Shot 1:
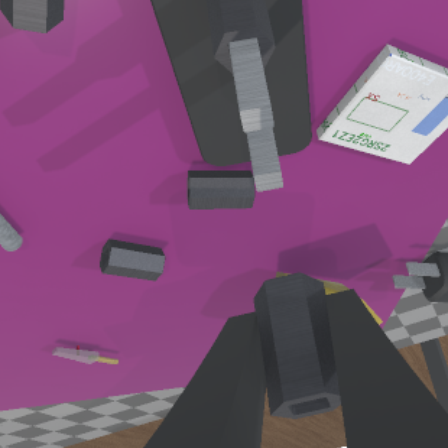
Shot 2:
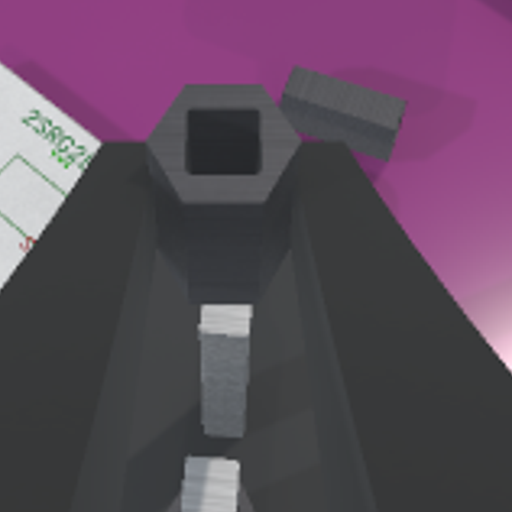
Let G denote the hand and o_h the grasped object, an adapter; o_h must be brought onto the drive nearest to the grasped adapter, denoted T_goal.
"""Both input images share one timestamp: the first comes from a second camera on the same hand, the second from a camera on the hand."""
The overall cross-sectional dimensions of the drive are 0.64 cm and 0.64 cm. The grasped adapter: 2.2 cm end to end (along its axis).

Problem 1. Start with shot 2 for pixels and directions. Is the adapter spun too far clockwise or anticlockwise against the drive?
anticlockwise
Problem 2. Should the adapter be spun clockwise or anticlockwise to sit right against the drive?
clockwise
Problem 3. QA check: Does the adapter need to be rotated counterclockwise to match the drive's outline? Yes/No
No
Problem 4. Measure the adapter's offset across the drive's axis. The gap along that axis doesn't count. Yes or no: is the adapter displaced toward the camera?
Yes
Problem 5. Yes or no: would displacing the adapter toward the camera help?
No
